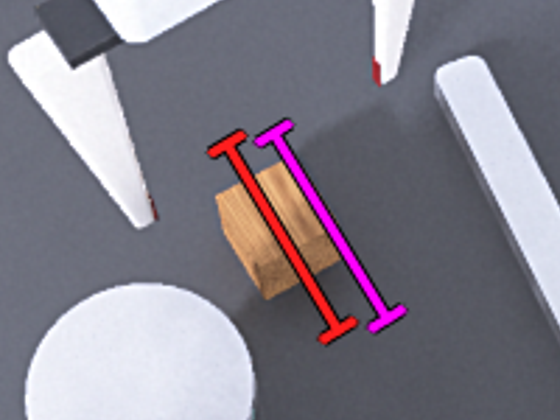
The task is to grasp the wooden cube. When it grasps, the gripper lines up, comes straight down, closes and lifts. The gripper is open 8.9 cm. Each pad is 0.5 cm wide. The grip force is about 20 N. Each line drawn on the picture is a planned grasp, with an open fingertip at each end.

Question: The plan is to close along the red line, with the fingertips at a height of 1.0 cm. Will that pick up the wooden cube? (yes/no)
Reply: yes
